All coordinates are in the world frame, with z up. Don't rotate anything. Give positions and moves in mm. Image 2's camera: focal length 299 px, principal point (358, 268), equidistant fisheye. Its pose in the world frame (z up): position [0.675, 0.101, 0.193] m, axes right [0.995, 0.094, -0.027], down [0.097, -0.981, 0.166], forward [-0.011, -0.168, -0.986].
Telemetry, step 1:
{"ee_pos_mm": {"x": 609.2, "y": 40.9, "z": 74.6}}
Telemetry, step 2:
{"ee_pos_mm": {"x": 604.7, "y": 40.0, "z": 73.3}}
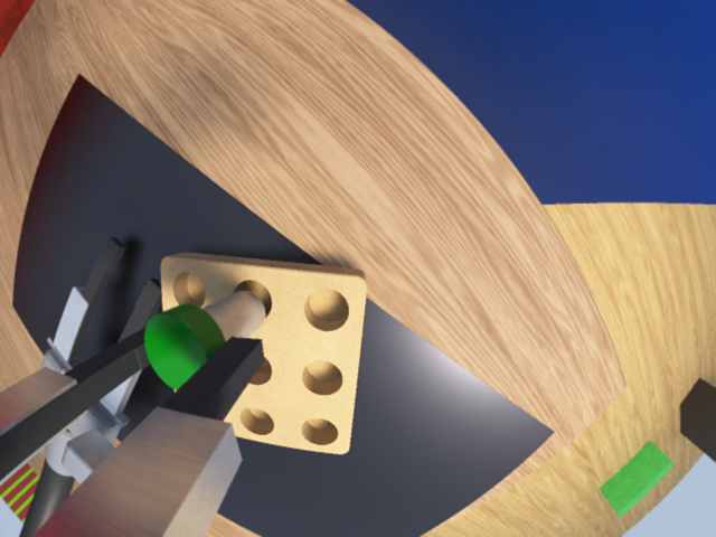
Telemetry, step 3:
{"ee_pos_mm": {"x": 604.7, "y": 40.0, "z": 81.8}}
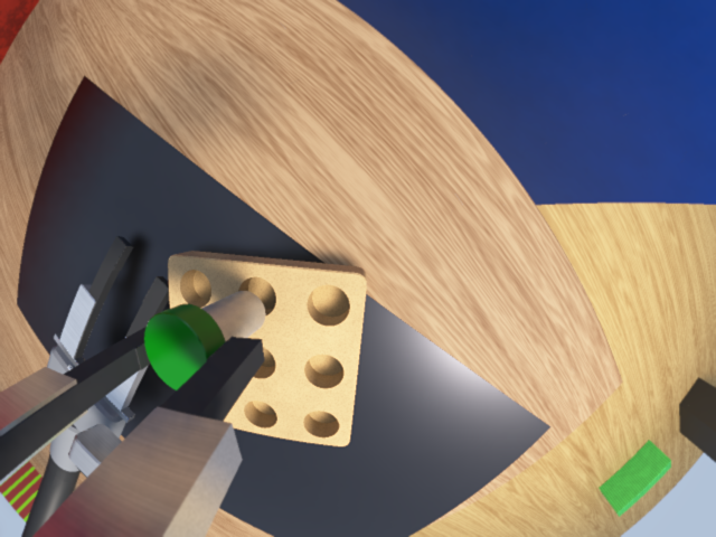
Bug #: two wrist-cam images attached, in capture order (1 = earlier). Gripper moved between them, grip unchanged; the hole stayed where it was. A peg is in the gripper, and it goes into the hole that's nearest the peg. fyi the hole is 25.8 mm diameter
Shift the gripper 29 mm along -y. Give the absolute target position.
{"x": 604.7, "y": 11.0, "z": 81.8}

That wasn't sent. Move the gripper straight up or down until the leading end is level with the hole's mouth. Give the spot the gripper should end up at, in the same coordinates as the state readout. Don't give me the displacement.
{"x": 604.7, "y": 40.0, "z": 70.5}
